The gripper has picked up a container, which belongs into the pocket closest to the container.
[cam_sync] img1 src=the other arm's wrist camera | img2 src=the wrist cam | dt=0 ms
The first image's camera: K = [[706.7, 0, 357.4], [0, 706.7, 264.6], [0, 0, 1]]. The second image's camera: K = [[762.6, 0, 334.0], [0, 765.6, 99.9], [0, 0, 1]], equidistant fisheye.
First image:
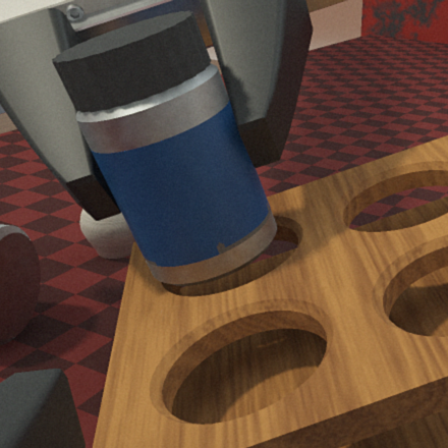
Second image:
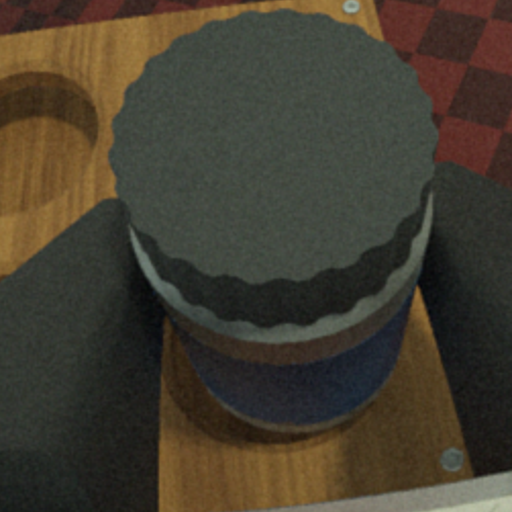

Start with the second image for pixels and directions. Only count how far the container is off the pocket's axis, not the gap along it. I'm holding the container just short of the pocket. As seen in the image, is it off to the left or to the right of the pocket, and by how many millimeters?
To the right, 3.9 mm
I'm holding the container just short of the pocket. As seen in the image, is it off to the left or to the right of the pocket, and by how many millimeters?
To the right, 3.9 mm
